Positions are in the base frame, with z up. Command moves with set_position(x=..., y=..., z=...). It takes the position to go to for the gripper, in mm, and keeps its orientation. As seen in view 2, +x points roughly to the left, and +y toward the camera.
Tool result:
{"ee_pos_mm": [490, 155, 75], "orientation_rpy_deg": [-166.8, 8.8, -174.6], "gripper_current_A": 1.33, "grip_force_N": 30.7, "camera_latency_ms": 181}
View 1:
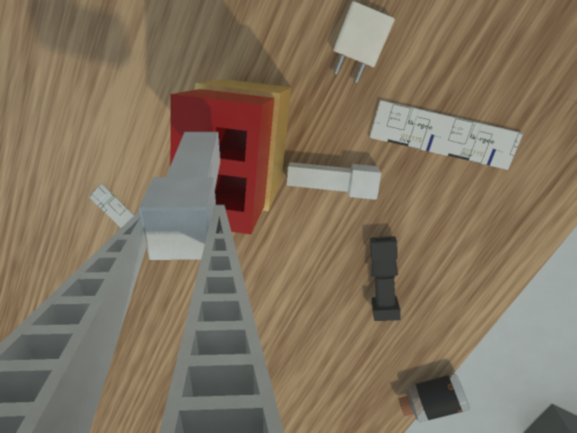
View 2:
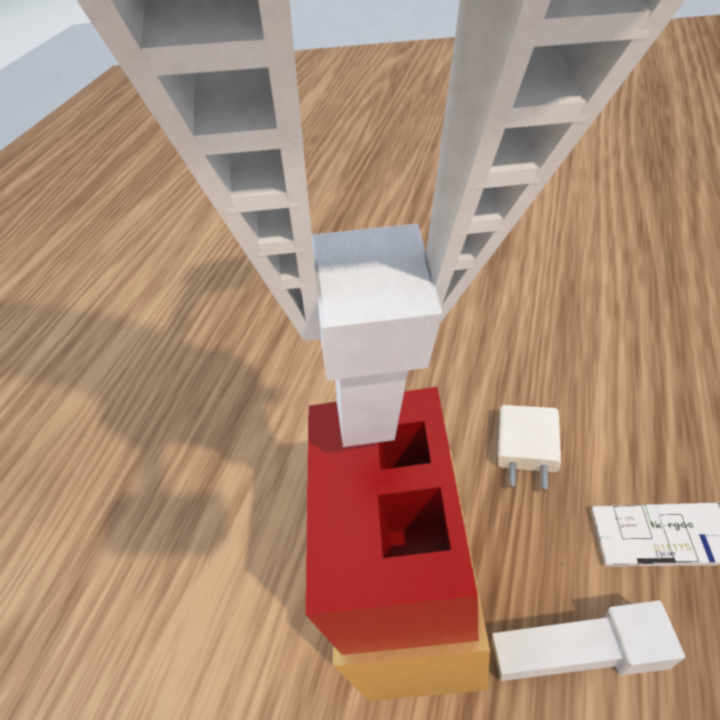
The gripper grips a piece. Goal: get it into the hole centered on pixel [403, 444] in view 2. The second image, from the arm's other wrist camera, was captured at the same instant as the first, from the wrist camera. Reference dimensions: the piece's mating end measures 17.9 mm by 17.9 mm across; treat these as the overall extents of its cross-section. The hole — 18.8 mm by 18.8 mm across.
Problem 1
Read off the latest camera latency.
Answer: 181 ms

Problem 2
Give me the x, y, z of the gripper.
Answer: [490, 155, 75]

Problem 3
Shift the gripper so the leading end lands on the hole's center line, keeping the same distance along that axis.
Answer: set_position(x=479, y=155, z=75)
